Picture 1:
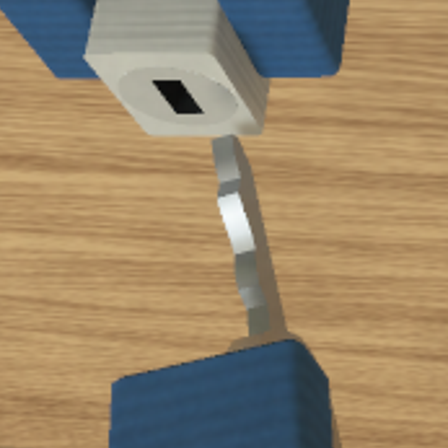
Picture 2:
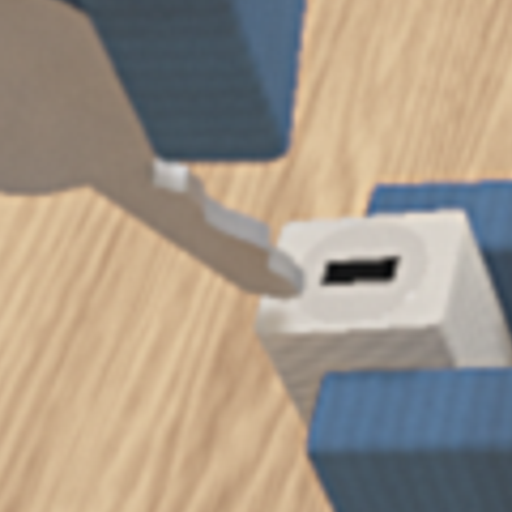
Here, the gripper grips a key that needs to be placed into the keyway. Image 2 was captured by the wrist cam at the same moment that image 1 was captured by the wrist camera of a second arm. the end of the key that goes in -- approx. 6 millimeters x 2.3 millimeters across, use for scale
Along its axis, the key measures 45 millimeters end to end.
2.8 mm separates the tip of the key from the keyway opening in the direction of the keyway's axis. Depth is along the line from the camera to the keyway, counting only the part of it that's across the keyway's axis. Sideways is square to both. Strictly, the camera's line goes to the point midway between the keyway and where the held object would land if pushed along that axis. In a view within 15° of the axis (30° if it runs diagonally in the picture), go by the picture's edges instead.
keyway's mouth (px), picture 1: (178, 97)
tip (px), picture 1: (224, 138)
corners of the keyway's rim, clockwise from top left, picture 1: (151, 80), (180, 80), (204, 113), (176, 113)
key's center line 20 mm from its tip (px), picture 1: (263, 316)
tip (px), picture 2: (295, 286)
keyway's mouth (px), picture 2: (360, 271)
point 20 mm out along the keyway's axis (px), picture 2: (280, 94)
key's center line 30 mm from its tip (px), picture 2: (36, 102)
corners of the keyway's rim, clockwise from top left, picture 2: (326, 260), (400, 256), (394, 282), (319, 287)
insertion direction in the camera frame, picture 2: [0.19, 0.60, 0.78]
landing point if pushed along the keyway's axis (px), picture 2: (306, 308)
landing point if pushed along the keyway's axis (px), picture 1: (228, 116)
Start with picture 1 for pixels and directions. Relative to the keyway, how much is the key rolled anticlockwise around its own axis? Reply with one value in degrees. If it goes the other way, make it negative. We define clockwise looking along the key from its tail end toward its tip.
4
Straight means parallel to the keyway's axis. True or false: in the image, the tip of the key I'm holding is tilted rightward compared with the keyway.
False
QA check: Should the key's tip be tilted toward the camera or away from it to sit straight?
The tip should be tilted 9° away from the camera.
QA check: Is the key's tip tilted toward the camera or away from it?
The tip is tilted 9° toward the camera.
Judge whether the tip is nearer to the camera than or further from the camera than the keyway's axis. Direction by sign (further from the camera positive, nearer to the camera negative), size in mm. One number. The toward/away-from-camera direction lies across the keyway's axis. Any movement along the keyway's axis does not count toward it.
2.1
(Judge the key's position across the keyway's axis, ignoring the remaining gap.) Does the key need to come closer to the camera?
Yes.
